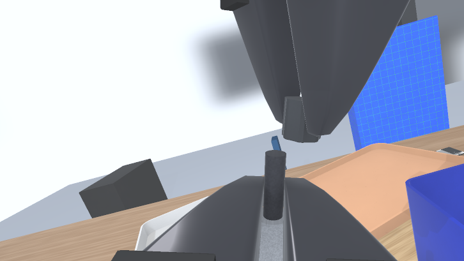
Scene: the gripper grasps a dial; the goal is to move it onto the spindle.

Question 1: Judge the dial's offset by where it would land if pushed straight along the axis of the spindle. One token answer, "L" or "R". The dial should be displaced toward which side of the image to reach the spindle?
L
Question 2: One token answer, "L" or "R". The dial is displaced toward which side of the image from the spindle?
R
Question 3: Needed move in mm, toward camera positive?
17.5 mm
